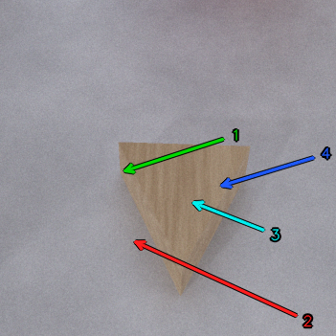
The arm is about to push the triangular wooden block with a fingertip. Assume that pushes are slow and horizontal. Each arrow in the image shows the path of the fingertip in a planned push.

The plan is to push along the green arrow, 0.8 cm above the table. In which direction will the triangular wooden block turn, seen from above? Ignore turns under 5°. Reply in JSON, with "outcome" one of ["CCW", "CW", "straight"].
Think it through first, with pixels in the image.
The push goes from [222, 139] to [125, 170].
In the image, it goes mostly left.
The center of mass is at [182, 196].
The push's line passes above the center of mass.
Pushing left, above the center of mass, turns it counterclockwise.
Answer: {"outcome": "CCW"}
